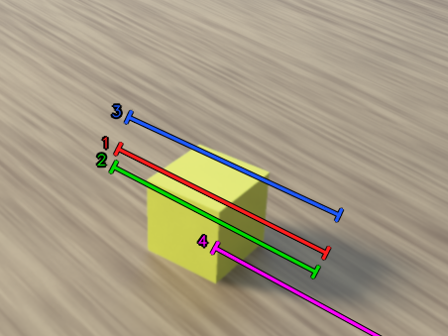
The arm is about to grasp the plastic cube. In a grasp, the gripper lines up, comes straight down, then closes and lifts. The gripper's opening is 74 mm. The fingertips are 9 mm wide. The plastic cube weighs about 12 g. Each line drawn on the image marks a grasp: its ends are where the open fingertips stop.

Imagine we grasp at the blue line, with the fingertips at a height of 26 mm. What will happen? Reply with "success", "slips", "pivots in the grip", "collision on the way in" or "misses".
misses
